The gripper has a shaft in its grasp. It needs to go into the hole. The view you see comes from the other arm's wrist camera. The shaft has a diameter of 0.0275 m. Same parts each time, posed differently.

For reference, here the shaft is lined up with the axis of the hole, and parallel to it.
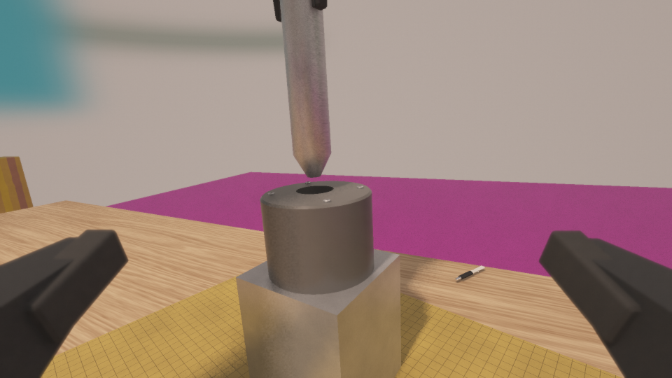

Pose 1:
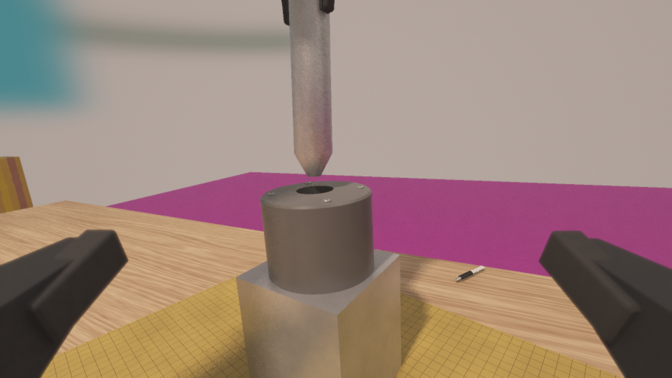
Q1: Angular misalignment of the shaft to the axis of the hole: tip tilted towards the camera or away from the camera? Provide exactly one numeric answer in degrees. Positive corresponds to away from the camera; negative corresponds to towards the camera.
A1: -5
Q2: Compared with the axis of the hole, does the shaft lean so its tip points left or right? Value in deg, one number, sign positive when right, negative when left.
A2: -3
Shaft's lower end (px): (314, 176)
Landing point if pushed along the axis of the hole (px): (315, 190)
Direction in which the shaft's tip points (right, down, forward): [0.02, 0.99, 0.12]
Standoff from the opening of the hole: 10.5 mm

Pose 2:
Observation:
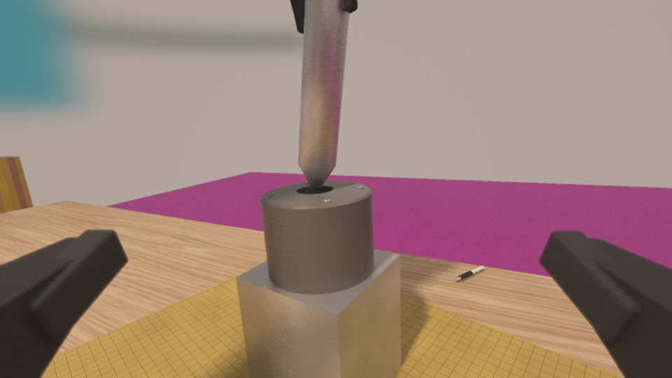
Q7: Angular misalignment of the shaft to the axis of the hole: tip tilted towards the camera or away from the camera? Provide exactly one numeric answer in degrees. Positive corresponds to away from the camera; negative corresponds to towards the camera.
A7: 9
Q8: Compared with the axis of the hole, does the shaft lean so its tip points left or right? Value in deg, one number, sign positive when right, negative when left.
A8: -7
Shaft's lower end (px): (315, 185)
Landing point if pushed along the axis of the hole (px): (315, 189)
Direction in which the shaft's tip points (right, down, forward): [-0.09, 0.93, 0.35]
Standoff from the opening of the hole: 2.9 mm

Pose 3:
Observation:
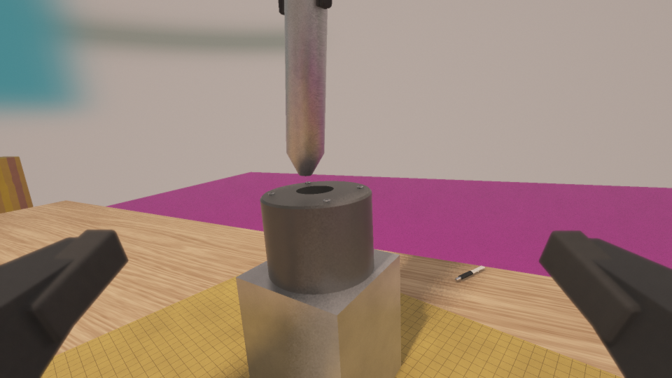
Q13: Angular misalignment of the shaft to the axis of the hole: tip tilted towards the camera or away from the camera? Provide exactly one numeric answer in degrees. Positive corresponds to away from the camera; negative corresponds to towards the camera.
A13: 5
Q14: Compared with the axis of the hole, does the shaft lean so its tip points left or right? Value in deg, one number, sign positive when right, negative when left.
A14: -5
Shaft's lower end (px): (305, 174)
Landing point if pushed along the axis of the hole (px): (306, 189)
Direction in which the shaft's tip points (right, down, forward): [-0.03, 0.96, 0.28]
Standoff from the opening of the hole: 11.2 mm

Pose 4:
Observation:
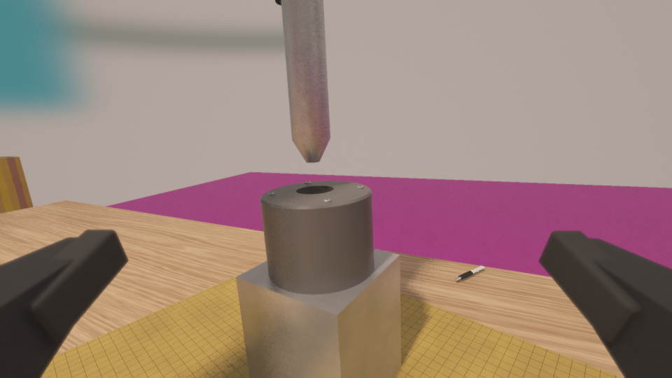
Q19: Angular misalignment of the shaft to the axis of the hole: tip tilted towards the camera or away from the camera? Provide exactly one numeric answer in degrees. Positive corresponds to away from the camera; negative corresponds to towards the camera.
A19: 0
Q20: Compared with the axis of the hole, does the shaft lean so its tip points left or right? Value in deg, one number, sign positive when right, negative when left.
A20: 0
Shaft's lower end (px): (312, 161)
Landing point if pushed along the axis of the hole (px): (314, 189)
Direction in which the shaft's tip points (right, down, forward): [0.05, 0.98, 0.21]
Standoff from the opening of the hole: 20.6 mm

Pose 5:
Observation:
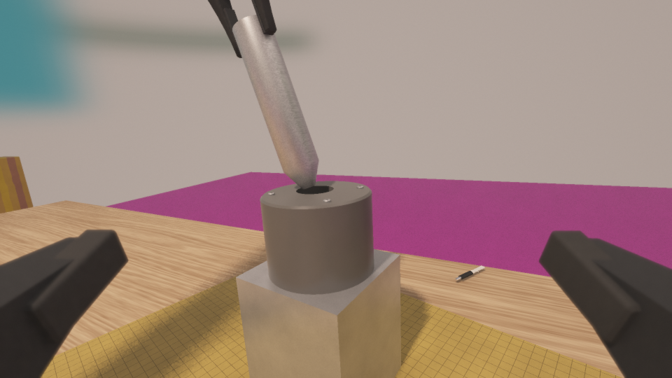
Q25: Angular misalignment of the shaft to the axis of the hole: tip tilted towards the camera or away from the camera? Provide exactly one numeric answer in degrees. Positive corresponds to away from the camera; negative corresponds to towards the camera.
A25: -9
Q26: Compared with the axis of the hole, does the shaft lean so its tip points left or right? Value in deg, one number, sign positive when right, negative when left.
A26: 15
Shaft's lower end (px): (308, 187)
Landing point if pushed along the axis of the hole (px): (309, 189)
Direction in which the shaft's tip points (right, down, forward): [0.33, 0.94, 0.08]
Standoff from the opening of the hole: 1.8 mm

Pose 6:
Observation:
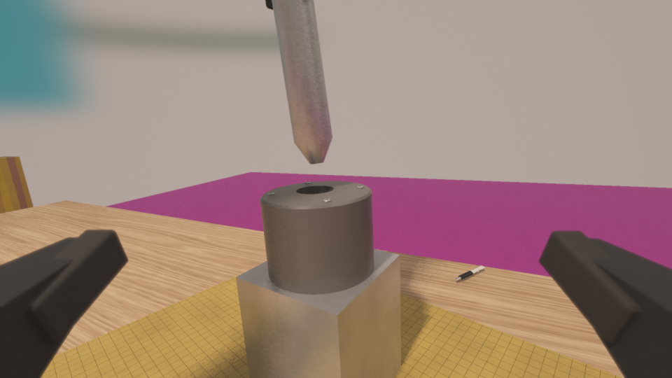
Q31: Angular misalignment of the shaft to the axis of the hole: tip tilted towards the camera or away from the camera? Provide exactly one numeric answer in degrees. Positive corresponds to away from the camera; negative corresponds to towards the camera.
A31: -4
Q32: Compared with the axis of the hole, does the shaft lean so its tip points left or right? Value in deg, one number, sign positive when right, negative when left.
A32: 4
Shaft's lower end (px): (316, 163)
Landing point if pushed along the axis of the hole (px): (318, 190)
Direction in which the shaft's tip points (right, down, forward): [0.14, 0.98, 0.16]
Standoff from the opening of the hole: 19.8 mm

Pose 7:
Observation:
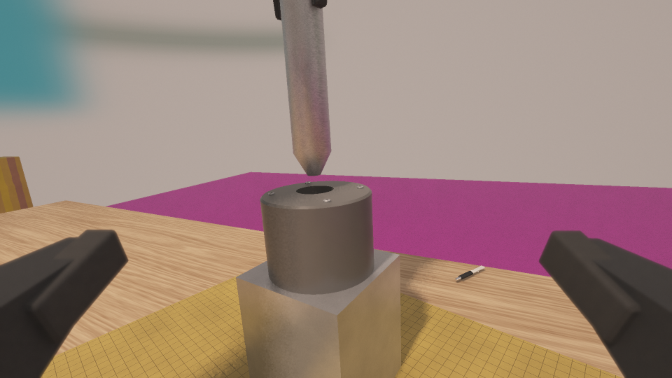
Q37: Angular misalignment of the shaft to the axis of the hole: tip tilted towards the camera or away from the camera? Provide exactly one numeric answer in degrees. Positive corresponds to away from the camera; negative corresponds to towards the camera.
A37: 0
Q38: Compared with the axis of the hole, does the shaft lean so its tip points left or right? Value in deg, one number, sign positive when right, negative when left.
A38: 0
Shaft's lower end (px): (314, 174)
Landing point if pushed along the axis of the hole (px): (315, 189)
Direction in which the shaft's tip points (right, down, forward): [0.06, 0.97, 0.21]
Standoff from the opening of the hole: 11.1 mm
